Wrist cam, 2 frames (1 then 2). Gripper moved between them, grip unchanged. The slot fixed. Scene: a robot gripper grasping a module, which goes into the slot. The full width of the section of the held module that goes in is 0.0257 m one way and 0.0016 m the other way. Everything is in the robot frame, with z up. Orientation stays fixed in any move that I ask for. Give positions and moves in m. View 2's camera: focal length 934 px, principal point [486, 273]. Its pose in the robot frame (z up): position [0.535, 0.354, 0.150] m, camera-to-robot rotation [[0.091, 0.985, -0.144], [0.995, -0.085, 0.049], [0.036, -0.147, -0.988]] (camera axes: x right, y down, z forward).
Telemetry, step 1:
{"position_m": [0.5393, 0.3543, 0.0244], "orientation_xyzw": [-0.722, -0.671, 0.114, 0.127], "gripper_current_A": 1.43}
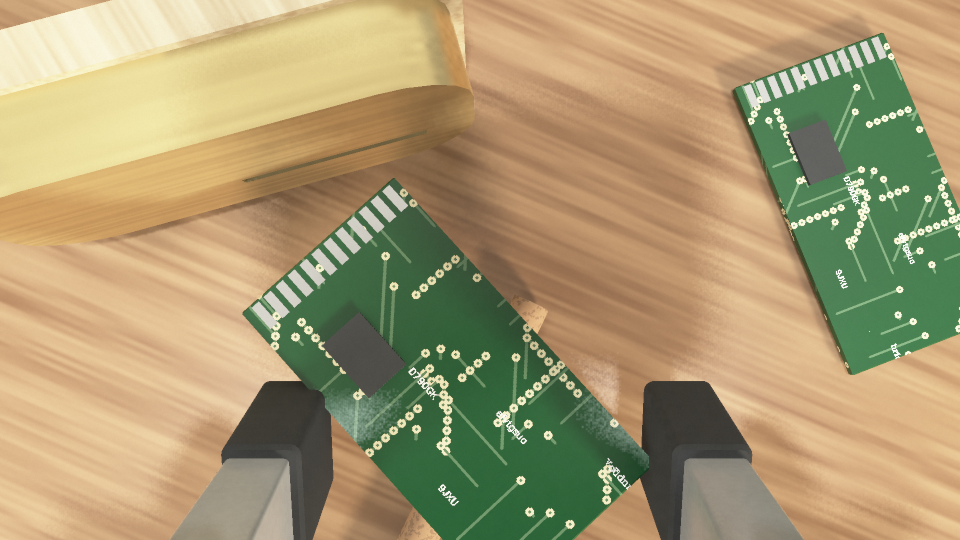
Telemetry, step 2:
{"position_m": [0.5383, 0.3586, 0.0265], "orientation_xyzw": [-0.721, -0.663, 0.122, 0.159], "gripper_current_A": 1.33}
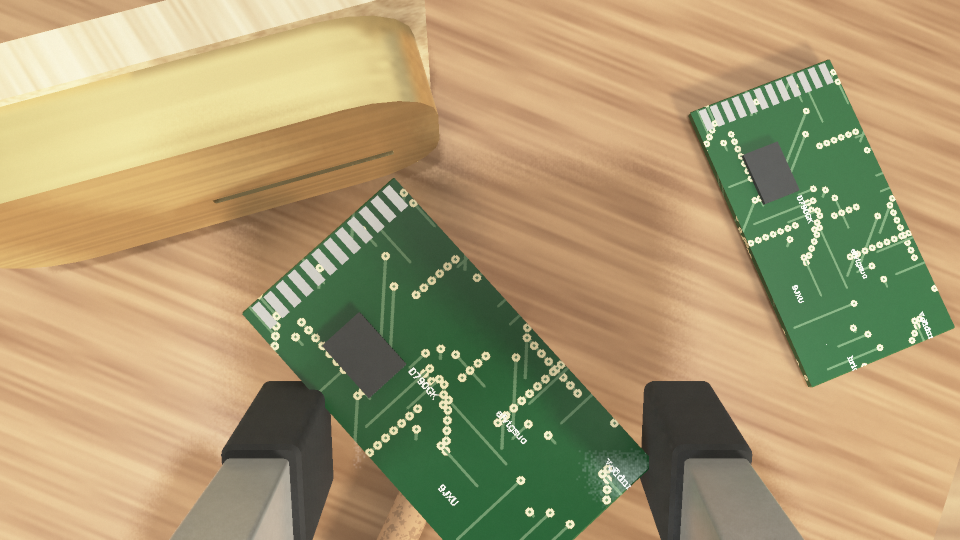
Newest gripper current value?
1.33 A
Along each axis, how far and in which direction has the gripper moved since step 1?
[-0.0010, 0.0043, 0.0021]
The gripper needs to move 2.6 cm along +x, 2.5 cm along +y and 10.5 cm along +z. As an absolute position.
[0.5643, 0.3836, 0.1315]
